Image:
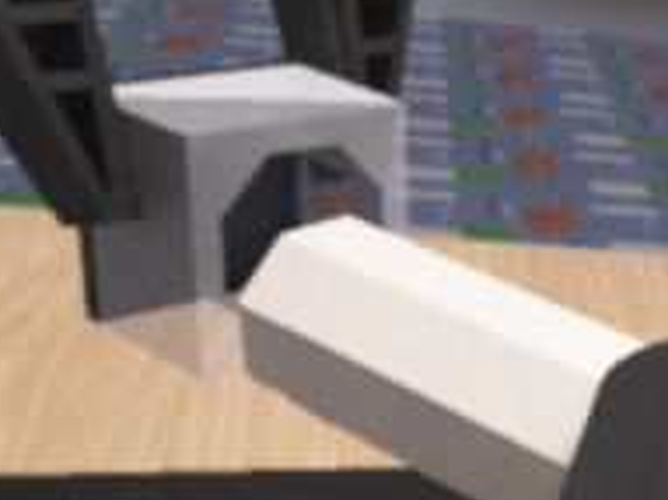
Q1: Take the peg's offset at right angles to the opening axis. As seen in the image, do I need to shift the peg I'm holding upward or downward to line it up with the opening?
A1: upward
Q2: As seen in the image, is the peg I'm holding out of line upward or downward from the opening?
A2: downward
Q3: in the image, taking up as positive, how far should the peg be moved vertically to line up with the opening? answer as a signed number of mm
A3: +6.6 mm
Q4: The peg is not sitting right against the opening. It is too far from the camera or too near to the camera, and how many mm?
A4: Too near to the camera, by 6.1 mm.
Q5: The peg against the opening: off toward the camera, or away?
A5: toward the camera
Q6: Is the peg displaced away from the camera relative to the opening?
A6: No
